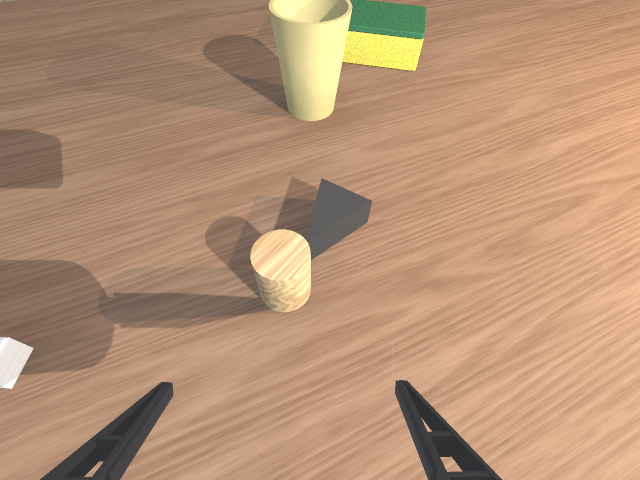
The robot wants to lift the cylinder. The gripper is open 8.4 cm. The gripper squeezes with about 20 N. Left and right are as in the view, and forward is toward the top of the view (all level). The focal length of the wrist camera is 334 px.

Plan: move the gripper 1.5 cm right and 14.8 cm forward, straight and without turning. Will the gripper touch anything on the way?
No
